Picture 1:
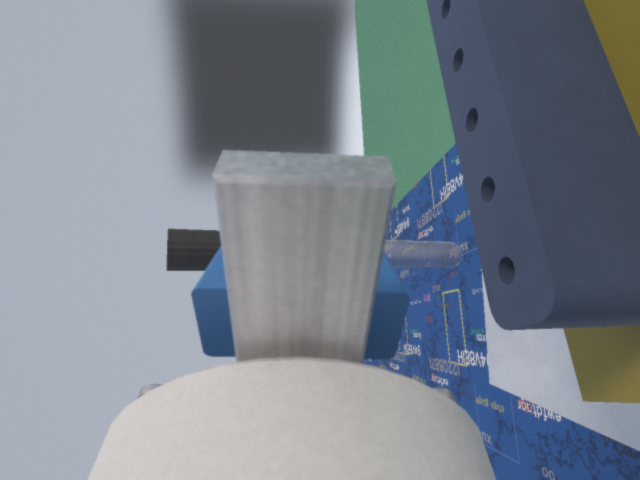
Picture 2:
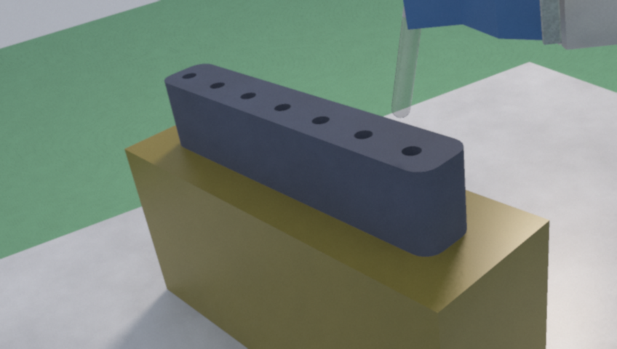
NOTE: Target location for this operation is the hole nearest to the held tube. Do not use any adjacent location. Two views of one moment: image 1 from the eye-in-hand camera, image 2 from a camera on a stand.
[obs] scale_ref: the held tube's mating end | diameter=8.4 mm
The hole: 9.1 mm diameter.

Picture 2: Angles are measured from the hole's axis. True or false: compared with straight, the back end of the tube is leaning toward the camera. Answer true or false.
false
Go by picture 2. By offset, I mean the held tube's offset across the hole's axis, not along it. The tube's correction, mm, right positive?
4 mm
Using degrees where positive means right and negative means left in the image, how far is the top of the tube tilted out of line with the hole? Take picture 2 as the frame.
12°
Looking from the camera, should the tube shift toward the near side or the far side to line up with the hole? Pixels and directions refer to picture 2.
Near side
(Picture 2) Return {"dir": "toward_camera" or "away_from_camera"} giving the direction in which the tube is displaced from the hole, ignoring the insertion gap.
{"dir": "away_from_camera"}
